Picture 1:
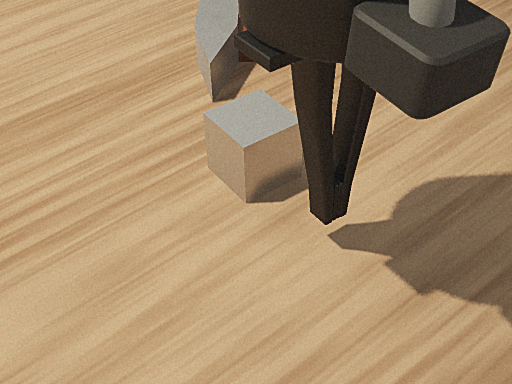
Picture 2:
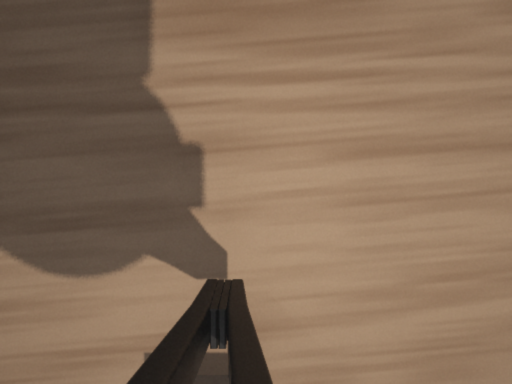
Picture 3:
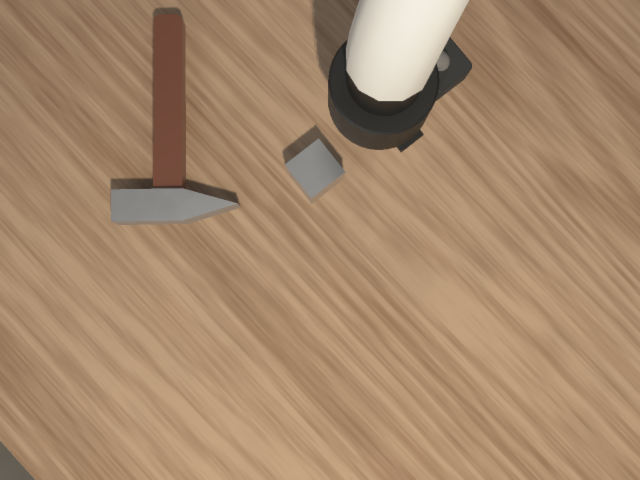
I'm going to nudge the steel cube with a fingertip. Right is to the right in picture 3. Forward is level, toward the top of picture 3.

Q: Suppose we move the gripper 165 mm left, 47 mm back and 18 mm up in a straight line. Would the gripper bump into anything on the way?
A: Yes.
